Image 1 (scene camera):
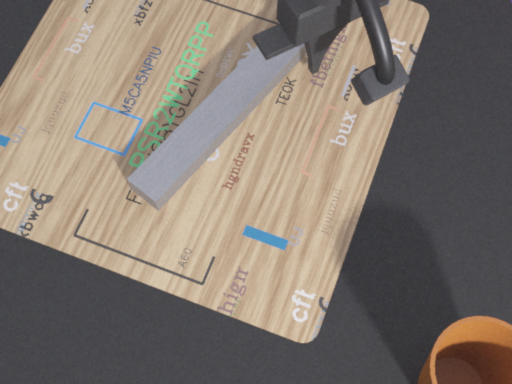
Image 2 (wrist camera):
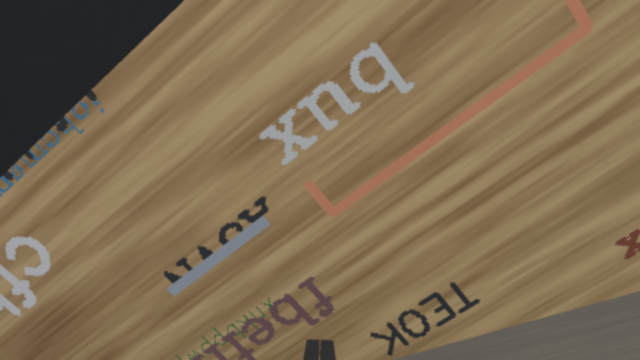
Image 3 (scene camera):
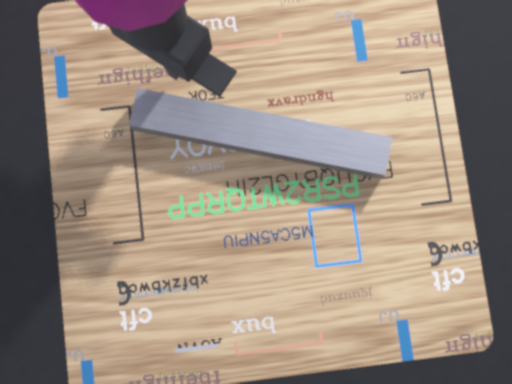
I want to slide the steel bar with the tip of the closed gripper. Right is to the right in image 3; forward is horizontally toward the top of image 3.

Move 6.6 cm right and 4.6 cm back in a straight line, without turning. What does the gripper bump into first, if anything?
The steel bar
